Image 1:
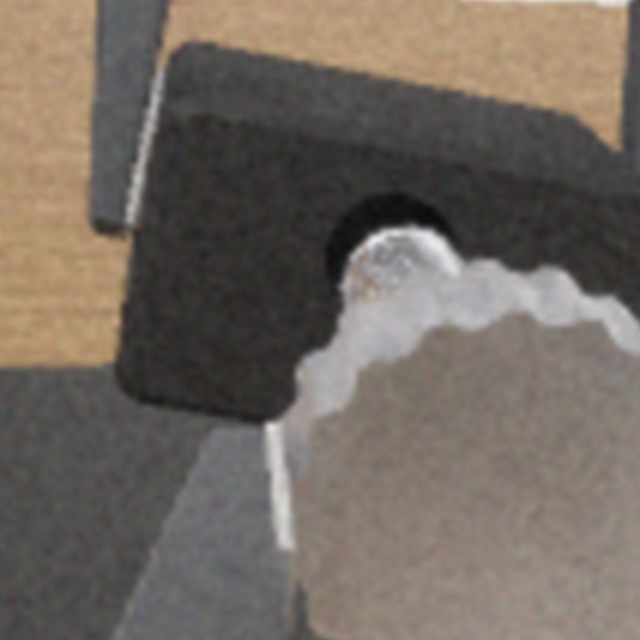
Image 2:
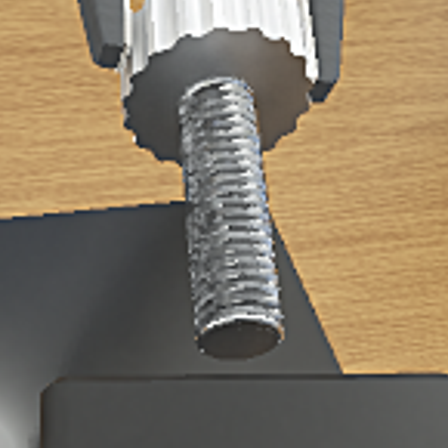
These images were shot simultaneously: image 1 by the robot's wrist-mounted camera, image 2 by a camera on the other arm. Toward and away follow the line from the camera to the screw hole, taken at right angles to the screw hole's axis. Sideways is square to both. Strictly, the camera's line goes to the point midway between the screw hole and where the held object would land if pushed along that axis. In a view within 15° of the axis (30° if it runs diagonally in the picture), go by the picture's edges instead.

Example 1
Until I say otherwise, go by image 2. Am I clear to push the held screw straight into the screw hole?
Yes. It's lined up and straight, so guide it straight in.
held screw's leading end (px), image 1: (403, 287)
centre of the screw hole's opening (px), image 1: (391, 258)
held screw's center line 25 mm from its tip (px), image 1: (444, 379)
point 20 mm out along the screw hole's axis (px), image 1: (417, 321)
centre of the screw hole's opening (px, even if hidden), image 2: (245, 410)
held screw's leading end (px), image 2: (239, 341)
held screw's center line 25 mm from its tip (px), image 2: (224, 188)
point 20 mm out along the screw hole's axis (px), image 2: (233, 278)
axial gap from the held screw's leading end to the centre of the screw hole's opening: 10 mm
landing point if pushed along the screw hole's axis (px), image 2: (246, 410)
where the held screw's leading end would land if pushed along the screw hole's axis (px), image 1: (391, 257)

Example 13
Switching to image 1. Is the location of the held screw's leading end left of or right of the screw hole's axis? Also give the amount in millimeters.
0 mm
